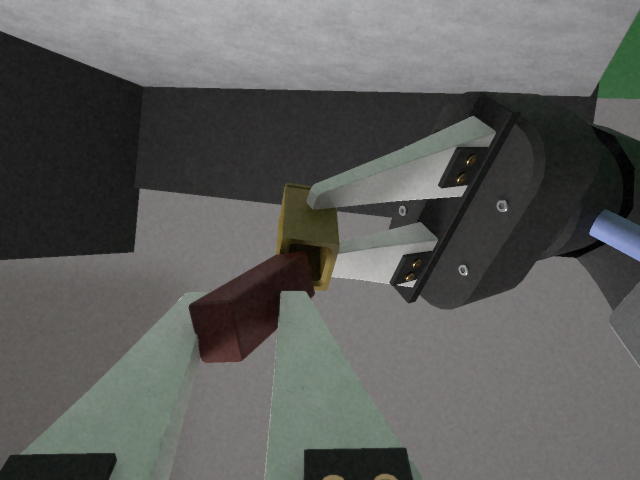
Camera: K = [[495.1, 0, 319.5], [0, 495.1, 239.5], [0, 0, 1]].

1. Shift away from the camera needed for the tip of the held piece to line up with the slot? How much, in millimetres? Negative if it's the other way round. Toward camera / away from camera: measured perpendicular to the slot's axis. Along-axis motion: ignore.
0.4
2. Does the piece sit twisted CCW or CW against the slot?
It sits twisted 27° CCW.
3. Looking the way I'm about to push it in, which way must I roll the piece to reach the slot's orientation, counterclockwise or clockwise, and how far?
Clockwise, 27°.
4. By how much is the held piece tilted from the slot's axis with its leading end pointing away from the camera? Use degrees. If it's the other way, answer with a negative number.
27
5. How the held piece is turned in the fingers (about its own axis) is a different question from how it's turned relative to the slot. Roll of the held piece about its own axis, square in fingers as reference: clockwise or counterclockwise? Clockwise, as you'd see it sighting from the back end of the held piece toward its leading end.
counterclockwise
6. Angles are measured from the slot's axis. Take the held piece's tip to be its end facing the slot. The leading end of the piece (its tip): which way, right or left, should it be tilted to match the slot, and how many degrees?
Left, 22°
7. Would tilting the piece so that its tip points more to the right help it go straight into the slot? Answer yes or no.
no
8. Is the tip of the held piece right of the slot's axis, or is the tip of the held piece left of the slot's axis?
left
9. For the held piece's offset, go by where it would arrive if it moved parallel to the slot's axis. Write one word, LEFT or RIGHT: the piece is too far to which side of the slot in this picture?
LEFT
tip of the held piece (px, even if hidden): x=294, y=275
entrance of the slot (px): x=305, y=265
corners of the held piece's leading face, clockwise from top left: x=275, y=256, x=305, y=252, x=314, y=294, x=283, y=297
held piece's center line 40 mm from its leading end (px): x=230, y=321
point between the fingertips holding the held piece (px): x=247, y=297
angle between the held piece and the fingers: 26 degrees
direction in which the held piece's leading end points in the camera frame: [0.34, -0.21, 0.92]
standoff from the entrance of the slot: 4.7 mm
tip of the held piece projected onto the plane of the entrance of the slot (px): x=294, y=264
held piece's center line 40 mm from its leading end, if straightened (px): x=291, y=387
